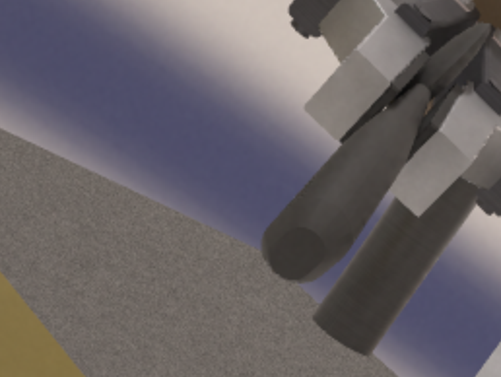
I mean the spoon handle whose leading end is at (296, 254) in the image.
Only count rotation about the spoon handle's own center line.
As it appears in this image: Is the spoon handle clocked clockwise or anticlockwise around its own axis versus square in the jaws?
clockwise
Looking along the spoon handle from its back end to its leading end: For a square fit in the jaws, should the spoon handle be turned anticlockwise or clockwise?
clockwise
